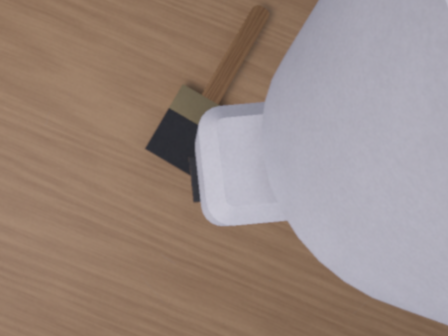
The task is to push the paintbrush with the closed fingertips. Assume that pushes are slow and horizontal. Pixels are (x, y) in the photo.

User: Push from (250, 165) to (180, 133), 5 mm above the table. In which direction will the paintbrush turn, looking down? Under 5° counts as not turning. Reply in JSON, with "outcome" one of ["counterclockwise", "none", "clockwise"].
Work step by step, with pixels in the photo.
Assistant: In the photo, it goes mostly left.
The center of mass is at (206, 104).
The push's line passes below the center of mass.
Pushing left, below the center of mass, turns it clockwise.
Answer: {"outcome": "clockwise"}
